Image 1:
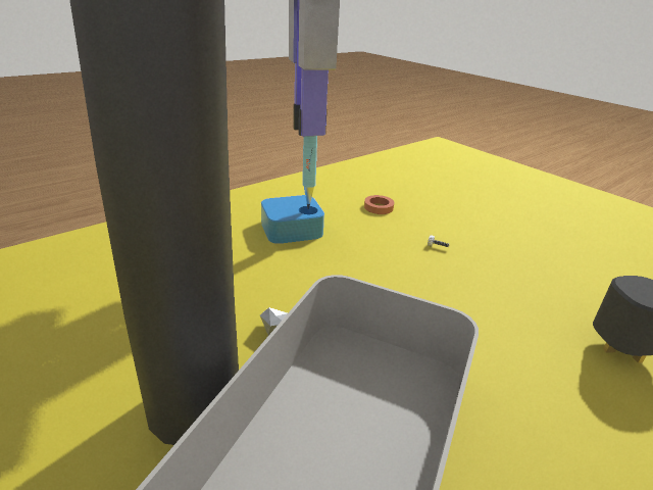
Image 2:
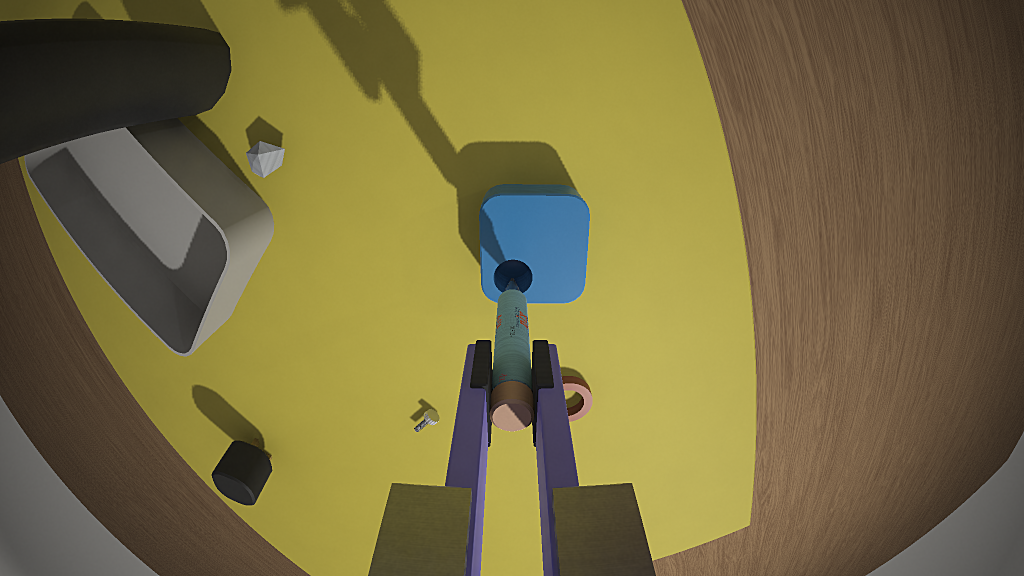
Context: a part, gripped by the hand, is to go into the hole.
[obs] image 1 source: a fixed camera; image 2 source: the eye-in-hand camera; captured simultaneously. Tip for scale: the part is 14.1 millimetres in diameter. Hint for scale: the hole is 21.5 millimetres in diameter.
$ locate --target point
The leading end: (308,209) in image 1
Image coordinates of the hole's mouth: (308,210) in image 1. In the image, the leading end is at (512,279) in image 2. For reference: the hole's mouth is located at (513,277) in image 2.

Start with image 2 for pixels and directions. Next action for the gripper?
It's lined up and straight, so guide it straight in.
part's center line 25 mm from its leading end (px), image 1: (308,188)
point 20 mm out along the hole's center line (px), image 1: (308,193)
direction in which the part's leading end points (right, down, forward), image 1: [-0.05, 0.86, 0.51]
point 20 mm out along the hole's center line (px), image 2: (513,293)
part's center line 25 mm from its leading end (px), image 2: (512,299)
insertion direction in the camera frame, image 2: [0.00, -0.42, 0.91]
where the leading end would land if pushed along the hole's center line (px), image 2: (512,277)
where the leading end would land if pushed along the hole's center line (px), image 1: (308,210)
